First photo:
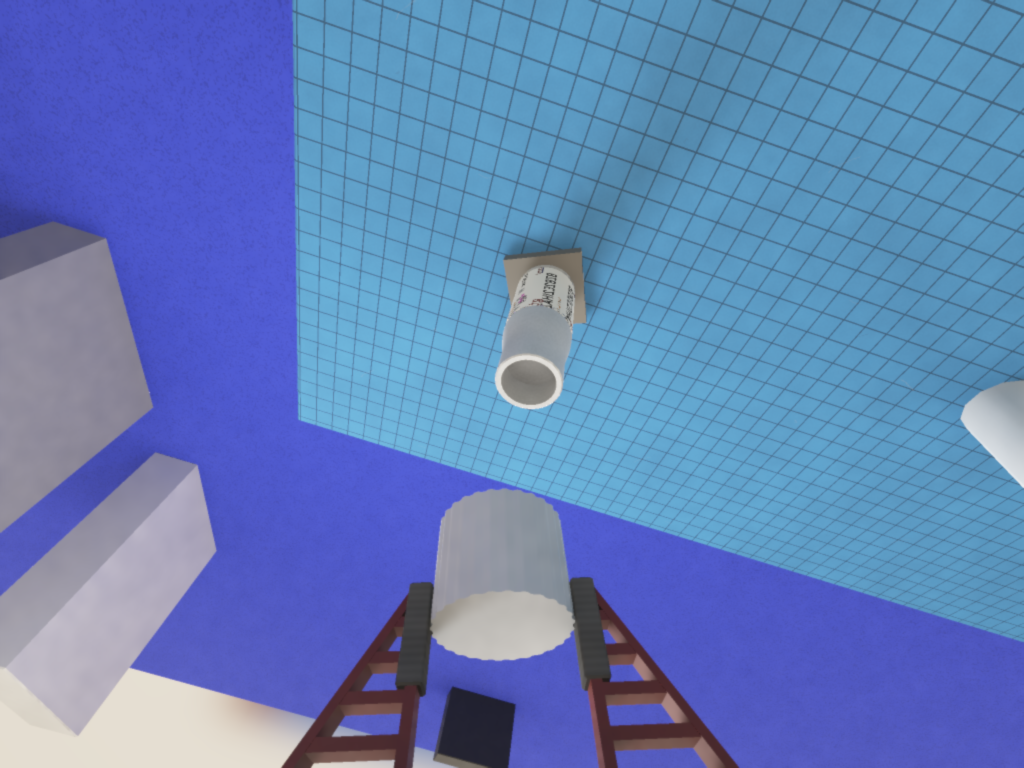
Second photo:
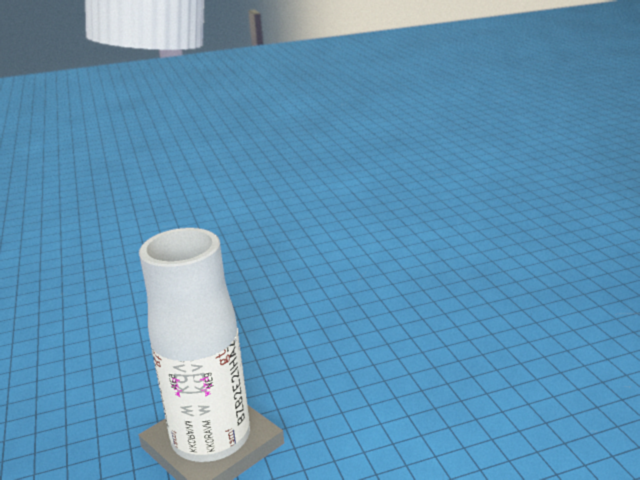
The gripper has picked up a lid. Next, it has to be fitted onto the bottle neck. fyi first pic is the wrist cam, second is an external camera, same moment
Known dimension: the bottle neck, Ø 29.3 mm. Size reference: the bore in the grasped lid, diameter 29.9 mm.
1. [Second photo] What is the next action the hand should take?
Tilt the lid's tail end 10° to the left and 3° toward the viewer, pivoting on its leading end. Then push it straight on.
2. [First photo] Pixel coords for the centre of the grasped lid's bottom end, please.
(500, 528)
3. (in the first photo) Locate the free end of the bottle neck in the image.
(528, 383)
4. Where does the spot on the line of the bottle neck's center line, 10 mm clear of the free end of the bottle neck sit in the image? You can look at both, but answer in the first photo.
(525, 397)
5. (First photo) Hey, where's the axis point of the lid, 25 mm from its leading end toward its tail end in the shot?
(502, 611)
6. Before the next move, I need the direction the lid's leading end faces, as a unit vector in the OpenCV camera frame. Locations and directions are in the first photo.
[-0.03, -0.60, 0.80]
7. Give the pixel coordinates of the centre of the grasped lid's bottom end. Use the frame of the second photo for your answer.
(145, 40)
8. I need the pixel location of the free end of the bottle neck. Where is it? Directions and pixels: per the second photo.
(179, 245)
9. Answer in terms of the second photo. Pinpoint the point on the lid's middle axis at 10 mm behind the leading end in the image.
(145, 7)
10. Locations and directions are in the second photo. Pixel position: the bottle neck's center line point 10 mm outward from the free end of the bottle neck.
(175, 220)
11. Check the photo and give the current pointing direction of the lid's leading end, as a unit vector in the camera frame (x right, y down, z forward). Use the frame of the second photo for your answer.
[-0.10, 0.92, 0.37]
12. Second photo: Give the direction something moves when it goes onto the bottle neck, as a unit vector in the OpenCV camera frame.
[0.05, 0.89, 0.46]
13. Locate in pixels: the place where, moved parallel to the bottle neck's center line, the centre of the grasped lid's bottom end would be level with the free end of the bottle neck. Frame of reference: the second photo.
(179, 245)
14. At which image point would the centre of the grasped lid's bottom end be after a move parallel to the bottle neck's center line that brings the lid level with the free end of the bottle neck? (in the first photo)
(528, 383)
